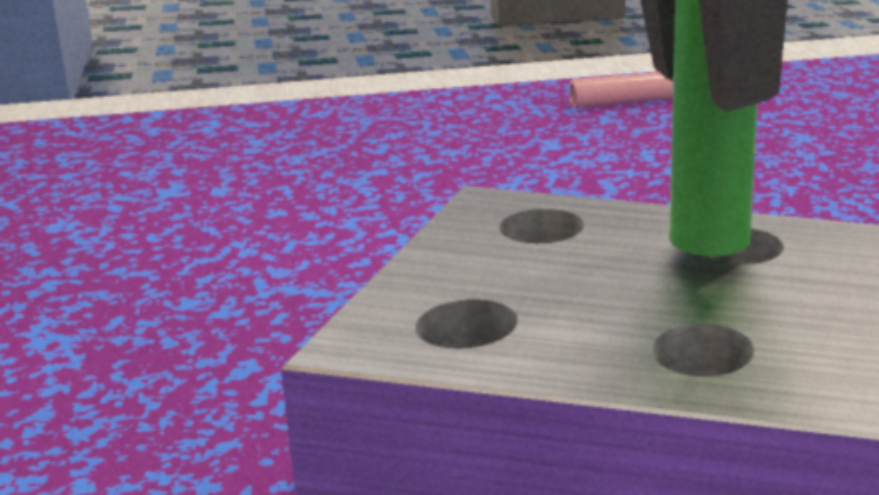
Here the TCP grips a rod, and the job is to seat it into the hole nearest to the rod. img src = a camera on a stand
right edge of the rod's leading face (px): (750, 240)

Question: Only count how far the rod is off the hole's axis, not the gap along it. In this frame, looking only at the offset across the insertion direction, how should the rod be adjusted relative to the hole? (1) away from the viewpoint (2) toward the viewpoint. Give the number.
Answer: 1

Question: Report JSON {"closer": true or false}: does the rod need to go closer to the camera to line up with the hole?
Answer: {"closer": false}
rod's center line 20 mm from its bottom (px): (713, 139)
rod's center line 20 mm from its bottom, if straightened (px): (712, 140)
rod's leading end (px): (709, 239)
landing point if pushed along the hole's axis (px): (709, 252)
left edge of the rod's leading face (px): (669, 237)

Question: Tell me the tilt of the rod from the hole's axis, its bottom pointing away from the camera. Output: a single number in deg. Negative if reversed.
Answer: -2

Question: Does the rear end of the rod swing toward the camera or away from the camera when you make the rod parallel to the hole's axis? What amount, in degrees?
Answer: toward, 2 degrees
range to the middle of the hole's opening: 22.5 cm
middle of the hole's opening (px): (740, 245)
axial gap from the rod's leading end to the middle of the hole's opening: 3 mm
